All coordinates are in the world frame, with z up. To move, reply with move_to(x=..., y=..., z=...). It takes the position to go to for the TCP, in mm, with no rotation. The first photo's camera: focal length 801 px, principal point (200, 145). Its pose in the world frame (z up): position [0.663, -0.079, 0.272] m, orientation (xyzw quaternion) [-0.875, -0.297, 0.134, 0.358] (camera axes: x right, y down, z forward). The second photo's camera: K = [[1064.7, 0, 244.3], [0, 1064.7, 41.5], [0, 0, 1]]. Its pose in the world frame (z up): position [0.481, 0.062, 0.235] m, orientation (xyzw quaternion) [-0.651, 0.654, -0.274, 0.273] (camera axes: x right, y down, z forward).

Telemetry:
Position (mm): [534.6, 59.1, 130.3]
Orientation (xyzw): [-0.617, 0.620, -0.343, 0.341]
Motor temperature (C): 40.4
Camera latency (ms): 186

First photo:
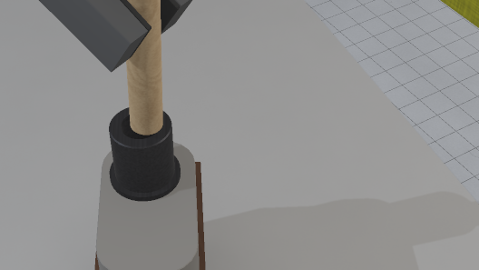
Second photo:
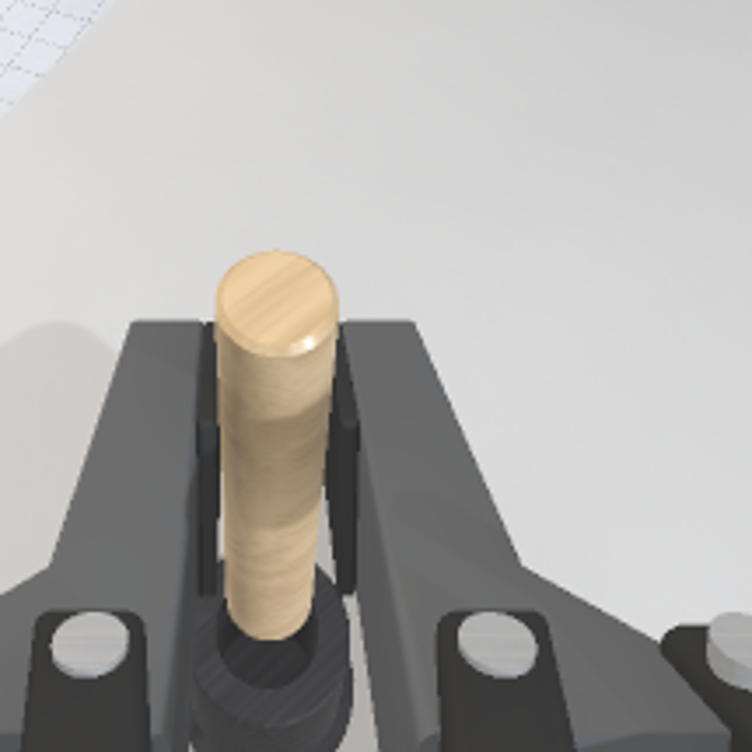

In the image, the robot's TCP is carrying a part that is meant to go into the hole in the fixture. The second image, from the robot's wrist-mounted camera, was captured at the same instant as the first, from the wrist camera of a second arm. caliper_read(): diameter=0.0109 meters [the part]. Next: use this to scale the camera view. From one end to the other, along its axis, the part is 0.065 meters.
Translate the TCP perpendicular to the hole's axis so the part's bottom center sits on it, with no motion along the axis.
move_to(x=531.4, y=59.4, z=130.3)
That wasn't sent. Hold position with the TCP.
move_to(x=534.6, y=59.1, z=130.3)
